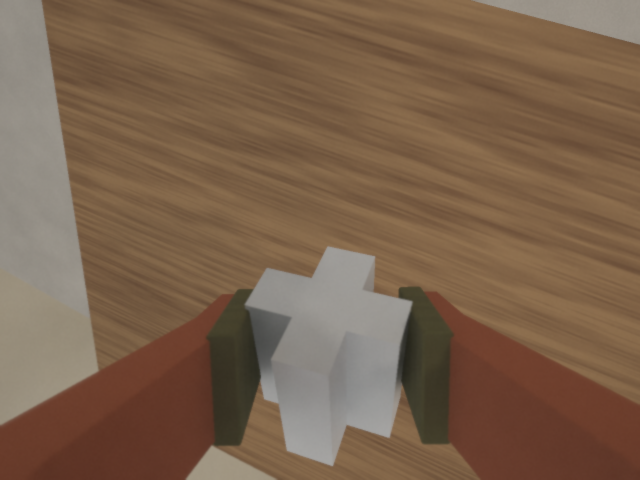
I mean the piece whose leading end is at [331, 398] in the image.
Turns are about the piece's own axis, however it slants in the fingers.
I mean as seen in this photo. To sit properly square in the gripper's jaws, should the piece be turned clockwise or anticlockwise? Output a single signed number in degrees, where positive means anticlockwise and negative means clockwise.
19
